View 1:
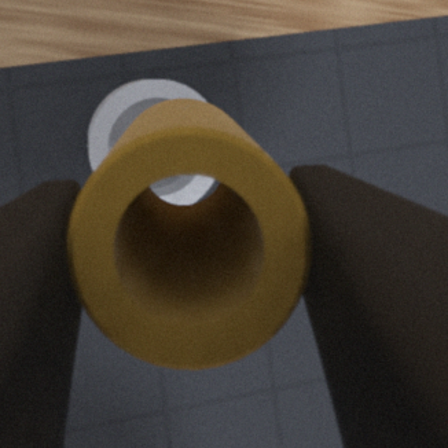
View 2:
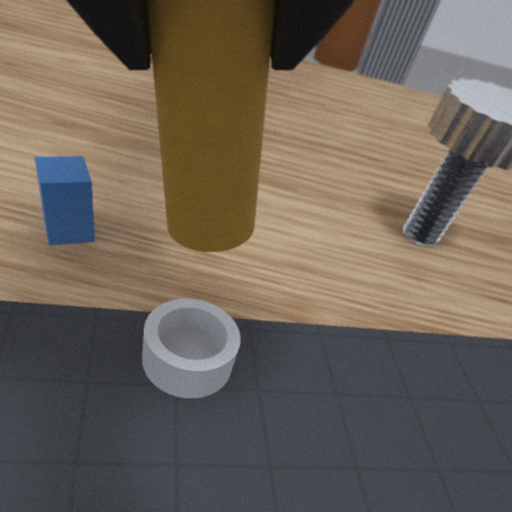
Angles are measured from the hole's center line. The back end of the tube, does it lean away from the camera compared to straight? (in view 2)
No

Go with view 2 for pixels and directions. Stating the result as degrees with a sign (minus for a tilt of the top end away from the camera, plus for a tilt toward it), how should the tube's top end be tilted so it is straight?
-2°

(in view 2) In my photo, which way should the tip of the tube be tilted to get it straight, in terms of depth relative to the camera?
Toward the camera

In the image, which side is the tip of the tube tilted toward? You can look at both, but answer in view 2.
Right

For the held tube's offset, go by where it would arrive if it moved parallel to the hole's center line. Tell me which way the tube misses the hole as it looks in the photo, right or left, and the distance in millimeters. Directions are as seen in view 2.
Left, 0.8 millimeters

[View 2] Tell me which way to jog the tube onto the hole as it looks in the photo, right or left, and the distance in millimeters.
Right, 0.8 millimeters

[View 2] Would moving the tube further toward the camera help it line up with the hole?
Yes

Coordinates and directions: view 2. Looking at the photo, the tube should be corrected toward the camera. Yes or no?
Yes
